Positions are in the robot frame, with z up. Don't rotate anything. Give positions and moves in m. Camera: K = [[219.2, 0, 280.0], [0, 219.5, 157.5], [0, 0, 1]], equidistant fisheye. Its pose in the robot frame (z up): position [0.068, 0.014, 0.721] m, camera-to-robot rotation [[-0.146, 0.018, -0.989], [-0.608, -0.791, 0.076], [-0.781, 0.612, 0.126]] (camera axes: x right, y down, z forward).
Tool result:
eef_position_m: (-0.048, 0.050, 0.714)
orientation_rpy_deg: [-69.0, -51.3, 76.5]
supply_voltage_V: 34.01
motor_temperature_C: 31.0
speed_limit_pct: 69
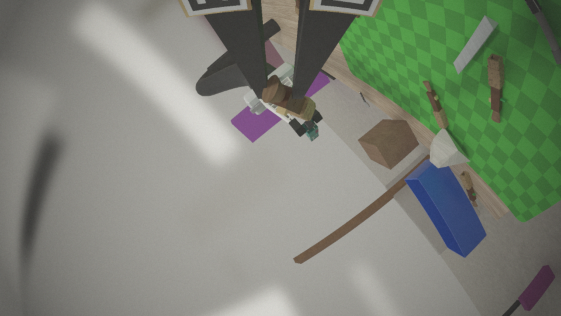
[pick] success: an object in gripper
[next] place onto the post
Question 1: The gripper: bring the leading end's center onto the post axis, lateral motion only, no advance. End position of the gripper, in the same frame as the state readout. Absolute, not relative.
(-0.048, 0.052, 0.714)
